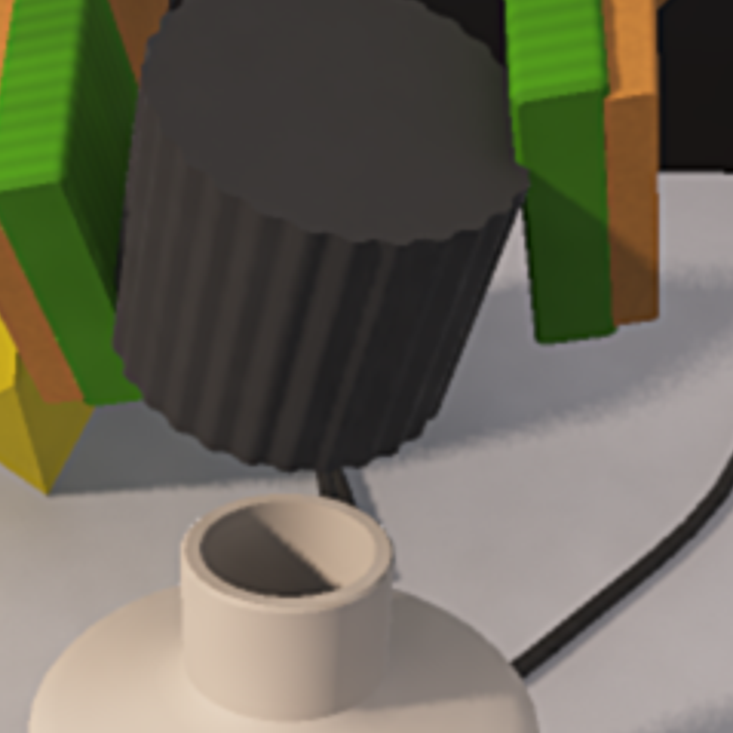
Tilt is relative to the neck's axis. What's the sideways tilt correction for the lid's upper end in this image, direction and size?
Left, 10.7°
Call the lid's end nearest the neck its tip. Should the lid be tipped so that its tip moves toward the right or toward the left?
Its tip should move toward the right.
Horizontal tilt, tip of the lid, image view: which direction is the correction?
Right
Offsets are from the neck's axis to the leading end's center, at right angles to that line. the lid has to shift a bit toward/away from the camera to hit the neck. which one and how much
away, 5 mm
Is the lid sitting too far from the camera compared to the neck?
No
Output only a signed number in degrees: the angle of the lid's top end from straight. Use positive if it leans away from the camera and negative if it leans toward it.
-17.9
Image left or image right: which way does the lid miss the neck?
Image left
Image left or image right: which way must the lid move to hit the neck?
Image right
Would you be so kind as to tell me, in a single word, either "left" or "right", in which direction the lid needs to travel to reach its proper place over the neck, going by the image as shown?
right
